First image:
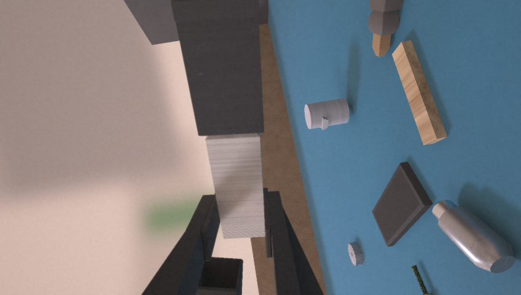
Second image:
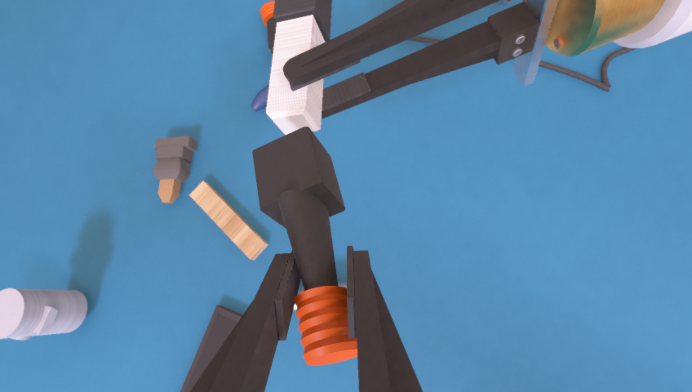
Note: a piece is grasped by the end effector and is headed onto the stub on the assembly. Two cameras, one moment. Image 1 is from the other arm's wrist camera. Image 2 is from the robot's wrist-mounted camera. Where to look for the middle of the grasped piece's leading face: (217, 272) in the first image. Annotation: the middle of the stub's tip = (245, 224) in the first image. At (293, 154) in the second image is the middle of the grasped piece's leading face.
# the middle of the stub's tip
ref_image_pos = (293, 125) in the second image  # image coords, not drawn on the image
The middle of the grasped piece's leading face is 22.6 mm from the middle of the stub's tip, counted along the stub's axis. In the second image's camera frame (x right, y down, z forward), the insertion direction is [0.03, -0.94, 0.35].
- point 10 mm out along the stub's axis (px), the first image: (247, 238)
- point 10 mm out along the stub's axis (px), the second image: (292, 145)
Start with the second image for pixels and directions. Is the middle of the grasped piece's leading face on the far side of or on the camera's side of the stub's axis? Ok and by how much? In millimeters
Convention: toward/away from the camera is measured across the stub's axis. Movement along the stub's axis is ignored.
camera's side, 17.0 mm
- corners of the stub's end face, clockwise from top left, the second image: (271, 118), (302, 114), (314, 131), (286, 135)
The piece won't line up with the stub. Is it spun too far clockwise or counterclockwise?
It's spun 3° too far counterclockwise.
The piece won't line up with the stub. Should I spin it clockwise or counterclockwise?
Spin it 3° clockwise.
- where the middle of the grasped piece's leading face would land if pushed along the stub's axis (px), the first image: (211, 241)
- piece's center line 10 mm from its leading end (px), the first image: (217, 289)
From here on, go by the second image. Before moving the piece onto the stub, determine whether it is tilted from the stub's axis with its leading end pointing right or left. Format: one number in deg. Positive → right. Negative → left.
-13
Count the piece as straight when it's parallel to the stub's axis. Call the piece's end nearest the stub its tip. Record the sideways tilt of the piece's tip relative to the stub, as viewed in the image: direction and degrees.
Left, 13°
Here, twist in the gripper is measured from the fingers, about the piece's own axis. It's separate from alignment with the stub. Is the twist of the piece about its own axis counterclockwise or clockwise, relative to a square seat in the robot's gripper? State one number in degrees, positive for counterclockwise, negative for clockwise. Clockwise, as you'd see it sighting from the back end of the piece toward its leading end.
+19
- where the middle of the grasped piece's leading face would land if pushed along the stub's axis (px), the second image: (297, 103)
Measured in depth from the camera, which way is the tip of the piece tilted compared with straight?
Away from the camera
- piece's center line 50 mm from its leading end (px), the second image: (320, 282)
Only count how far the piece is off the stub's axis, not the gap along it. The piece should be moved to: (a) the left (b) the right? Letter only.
a
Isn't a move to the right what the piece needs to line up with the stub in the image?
No
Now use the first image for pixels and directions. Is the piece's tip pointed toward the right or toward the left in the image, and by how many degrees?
Toward the right, 10°
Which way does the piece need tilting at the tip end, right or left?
Left
